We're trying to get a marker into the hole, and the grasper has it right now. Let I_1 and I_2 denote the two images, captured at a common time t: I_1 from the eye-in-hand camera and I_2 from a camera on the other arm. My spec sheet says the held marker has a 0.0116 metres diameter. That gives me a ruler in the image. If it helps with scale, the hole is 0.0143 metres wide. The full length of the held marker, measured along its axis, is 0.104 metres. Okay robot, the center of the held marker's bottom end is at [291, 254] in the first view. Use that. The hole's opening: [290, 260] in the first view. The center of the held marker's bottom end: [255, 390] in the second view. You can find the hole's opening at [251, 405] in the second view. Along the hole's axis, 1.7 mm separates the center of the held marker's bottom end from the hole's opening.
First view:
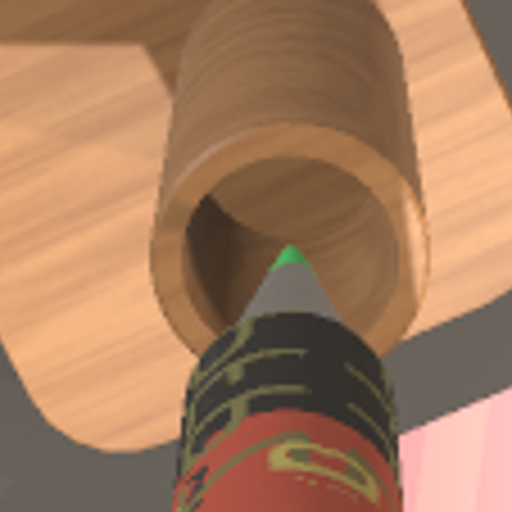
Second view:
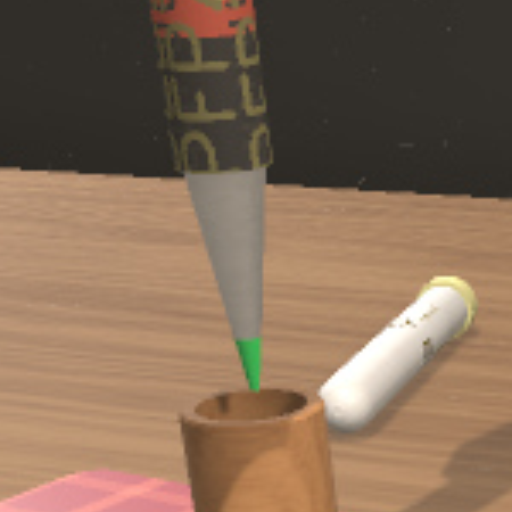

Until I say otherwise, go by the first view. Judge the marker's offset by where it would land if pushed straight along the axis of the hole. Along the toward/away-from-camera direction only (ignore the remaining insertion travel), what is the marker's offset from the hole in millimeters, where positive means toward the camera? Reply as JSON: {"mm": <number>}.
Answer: {"mm": 1.0}
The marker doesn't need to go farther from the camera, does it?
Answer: Yes, it does.
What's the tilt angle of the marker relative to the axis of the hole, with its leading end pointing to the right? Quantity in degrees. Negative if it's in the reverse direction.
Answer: 0
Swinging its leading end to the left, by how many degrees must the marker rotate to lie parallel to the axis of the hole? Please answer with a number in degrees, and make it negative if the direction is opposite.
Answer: 0
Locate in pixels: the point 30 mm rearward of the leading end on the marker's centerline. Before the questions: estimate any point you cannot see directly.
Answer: [289, 426]
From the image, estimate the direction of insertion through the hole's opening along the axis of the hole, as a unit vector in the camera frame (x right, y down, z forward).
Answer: [0.00, -0.28, 0.96]
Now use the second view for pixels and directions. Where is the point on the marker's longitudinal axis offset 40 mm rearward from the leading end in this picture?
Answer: [208, 55]
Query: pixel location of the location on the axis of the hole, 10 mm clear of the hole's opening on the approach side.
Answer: [240, 326]
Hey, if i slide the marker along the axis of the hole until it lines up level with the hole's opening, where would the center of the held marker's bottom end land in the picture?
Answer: [256, 403]
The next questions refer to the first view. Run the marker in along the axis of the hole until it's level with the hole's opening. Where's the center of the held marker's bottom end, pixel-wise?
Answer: [291, 246]
